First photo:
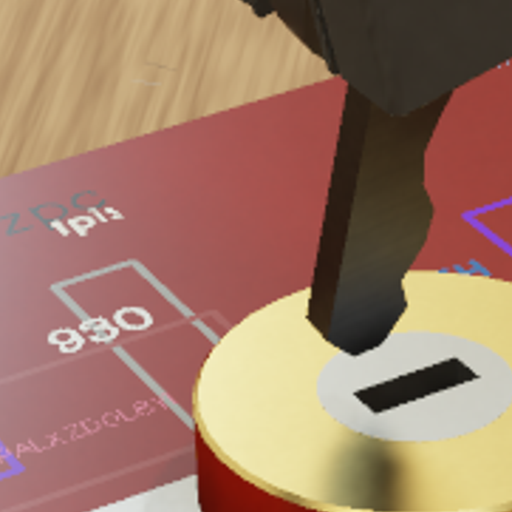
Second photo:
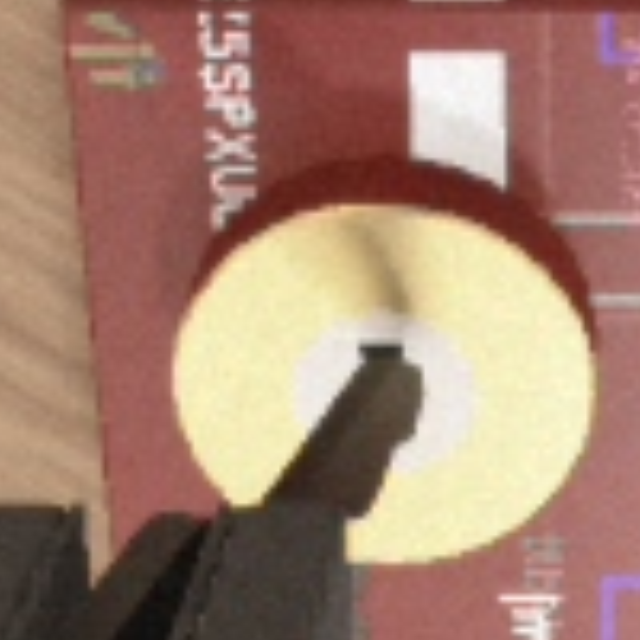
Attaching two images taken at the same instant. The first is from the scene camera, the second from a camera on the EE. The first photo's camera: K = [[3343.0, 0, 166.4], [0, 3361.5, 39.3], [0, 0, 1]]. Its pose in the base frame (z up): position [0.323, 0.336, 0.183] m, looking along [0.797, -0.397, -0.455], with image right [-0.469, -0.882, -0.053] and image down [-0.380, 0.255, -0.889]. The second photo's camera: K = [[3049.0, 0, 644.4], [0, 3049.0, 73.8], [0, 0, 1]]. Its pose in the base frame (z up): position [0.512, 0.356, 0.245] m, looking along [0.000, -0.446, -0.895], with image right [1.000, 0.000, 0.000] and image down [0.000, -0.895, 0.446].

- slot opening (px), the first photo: (416, 385)
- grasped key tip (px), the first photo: (357, 339)
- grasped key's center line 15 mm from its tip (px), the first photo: (387, 186)
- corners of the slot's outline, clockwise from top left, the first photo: (351, 393), (455, 357), (480, 378), (375, 415)
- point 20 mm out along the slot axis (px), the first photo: (410, 134)
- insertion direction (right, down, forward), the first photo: [0.05, 0.89, 0.45]
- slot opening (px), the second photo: (383, 392)
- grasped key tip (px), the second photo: (406, 380)
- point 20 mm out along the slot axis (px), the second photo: (361, 549)
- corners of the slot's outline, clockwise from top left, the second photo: (359, 342), (403, 342), (407, 441), (364, 441)
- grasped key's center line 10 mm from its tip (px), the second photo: (354, 454)
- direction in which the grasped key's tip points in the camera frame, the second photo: [0.30, -0.43, 0.85]
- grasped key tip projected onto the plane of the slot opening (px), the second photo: (410, 352)
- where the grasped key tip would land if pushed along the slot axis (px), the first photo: (358, 386)
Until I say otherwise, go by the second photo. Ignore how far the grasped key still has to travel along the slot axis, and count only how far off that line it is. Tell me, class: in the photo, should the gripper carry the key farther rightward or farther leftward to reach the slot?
It should carry it farther leftward.
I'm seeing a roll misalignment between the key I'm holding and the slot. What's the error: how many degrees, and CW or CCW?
6° CCW
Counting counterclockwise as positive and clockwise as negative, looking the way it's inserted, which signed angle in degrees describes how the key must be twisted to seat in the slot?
-6°
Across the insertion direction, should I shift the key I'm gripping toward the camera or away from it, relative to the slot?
I should shift it away from the camera.
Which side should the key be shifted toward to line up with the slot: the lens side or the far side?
the far side
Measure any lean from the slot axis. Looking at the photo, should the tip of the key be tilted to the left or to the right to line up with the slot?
To the left.
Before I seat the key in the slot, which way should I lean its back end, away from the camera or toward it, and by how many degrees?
Toward the camera, by 3 degrees.
